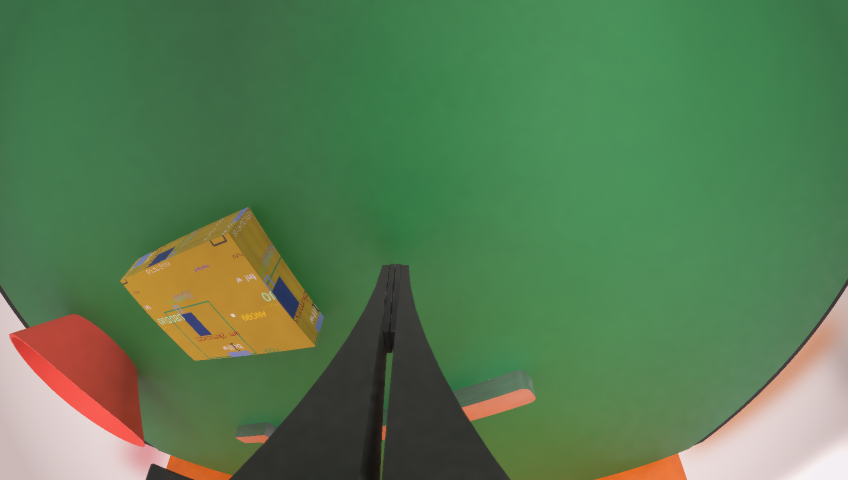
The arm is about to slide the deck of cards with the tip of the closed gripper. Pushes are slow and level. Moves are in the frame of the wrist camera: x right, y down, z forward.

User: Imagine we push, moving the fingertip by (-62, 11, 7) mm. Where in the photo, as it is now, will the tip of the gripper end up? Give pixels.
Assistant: (252, 295)

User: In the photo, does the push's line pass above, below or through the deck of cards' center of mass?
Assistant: Through it

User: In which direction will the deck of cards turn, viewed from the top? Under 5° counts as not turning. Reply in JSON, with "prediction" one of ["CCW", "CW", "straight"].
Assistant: {"prediction": "straight"}
